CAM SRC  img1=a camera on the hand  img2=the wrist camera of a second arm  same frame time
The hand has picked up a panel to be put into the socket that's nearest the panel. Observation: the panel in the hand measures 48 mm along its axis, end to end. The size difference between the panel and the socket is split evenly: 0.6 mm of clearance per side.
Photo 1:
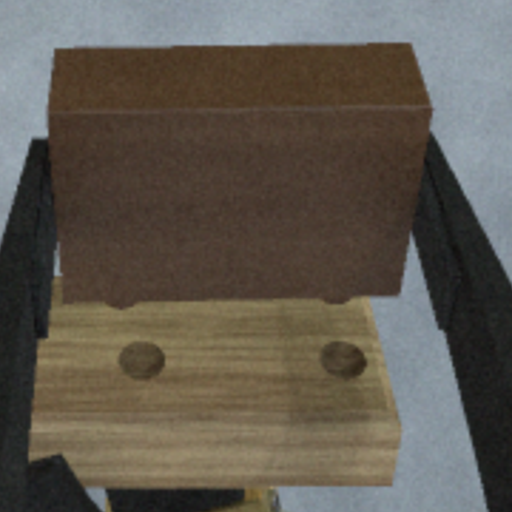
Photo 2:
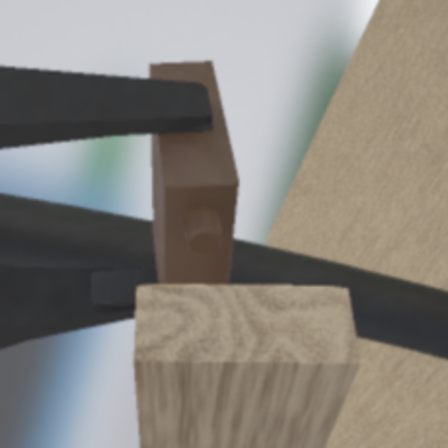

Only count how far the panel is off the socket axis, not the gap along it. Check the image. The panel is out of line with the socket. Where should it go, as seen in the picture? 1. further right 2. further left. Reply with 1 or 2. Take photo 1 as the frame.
1
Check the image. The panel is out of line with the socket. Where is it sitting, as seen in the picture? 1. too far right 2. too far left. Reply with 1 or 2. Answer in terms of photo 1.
2
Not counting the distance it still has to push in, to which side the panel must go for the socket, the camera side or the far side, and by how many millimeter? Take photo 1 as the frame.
To the far side, 1.1 mm.
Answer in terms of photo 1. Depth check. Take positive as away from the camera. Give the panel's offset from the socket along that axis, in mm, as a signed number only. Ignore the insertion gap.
-1.1
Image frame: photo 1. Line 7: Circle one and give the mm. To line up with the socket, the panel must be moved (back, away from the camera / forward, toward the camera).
Back, away from the camera, 1.1 mm
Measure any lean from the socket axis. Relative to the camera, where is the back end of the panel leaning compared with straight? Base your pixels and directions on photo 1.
Toward the camera
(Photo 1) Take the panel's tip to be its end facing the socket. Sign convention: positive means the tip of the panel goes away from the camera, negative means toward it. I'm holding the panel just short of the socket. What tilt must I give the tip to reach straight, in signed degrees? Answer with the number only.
-6
